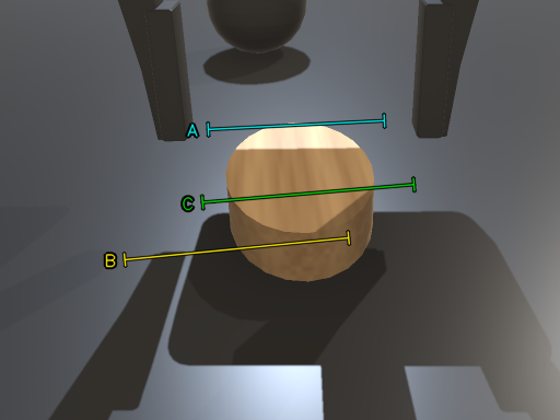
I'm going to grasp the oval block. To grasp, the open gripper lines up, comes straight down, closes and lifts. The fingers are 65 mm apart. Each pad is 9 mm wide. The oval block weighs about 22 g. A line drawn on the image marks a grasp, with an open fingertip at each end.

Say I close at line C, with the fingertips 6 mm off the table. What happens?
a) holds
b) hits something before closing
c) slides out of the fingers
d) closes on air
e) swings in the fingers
a
